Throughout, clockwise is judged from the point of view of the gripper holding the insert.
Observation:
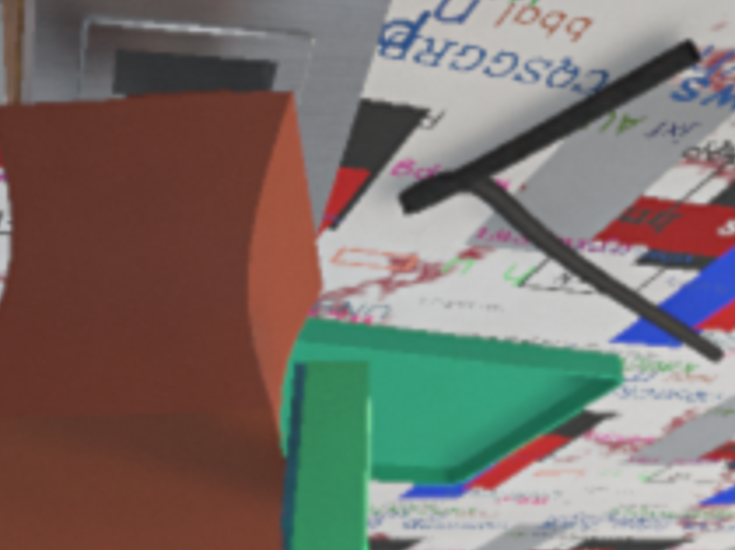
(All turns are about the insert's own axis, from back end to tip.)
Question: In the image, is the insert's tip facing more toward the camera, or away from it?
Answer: away
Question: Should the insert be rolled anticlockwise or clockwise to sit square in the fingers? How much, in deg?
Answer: 3° clockwise
